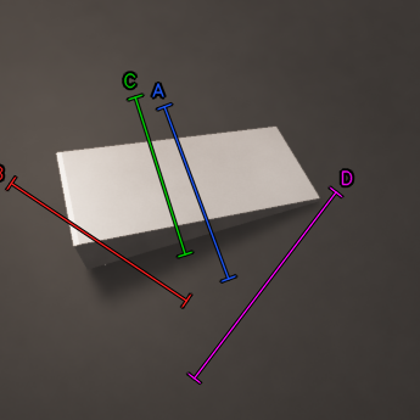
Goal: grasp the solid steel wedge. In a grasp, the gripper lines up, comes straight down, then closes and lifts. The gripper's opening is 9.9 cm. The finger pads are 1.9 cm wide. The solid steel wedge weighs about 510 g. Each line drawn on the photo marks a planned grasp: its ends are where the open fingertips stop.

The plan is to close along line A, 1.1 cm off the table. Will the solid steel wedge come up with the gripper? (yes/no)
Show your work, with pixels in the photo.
Open fingertips: (164, 106) and (228, 278)
Way in: clear.
The fingers overlap it by 0.3 cm from their tips.
Width at the pads: 4.7 cm
Once gripped, the pads press on it head-on.
Weight: about 510 g
Center of mass: (163, 190), 1.3 cm horizontally from the middle of where it's gripped
The pads can hold that.
Answer: yes
